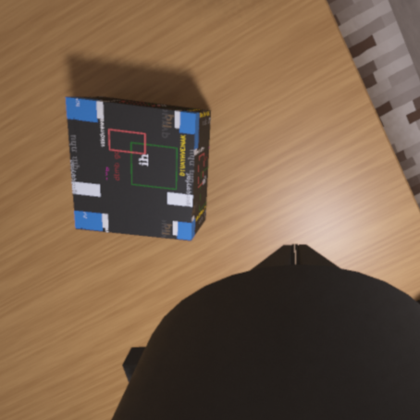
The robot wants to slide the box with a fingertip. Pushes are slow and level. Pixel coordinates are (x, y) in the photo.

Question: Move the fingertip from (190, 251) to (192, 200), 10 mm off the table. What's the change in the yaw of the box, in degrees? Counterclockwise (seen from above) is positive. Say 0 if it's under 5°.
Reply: 13
